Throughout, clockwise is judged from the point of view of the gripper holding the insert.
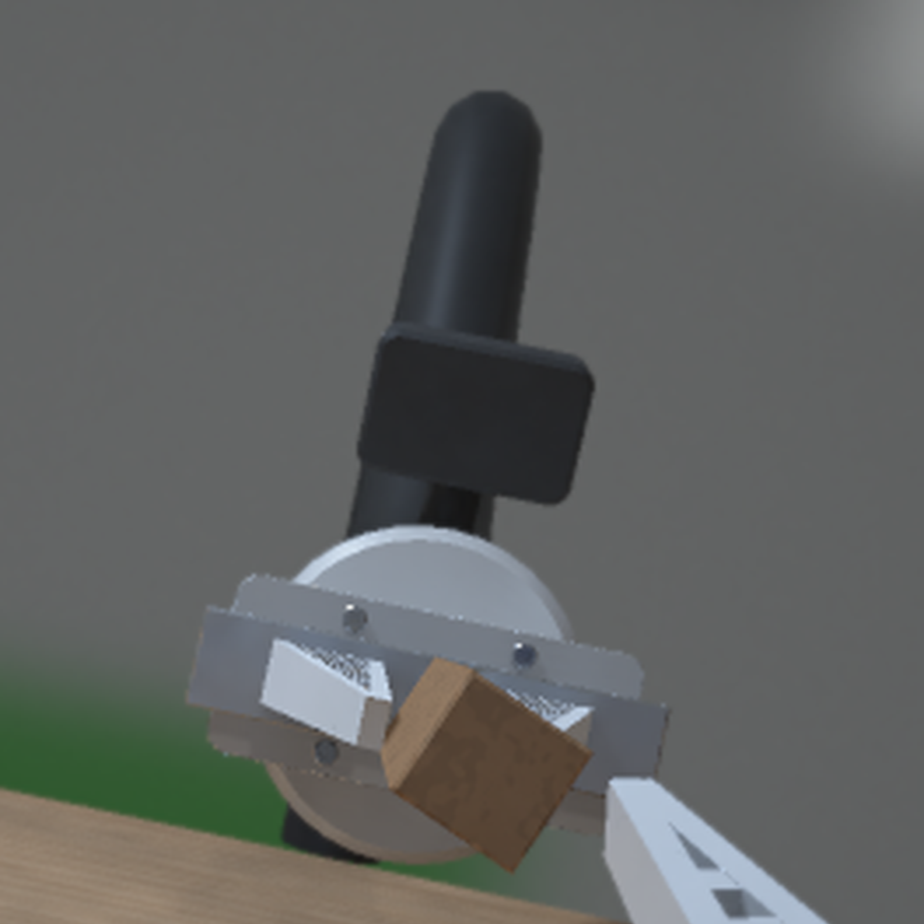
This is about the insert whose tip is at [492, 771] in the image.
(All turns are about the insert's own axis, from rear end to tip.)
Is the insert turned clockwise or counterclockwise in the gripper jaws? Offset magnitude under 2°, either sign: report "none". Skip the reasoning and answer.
counterclockwise
